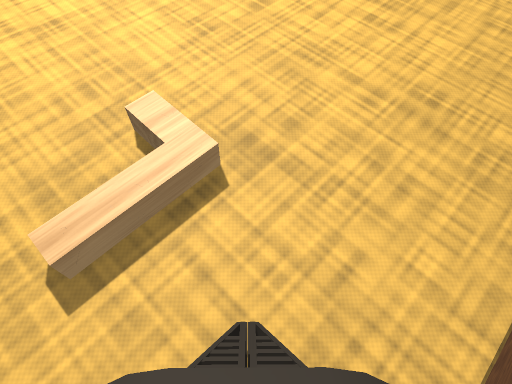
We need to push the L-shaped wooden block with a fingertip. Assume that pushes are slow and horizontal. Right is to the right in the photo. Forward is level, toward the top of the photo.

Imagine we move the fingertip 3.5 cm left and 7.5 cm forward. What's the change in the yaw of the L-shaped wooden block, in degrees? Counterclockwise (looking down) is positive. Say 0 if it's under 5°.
17
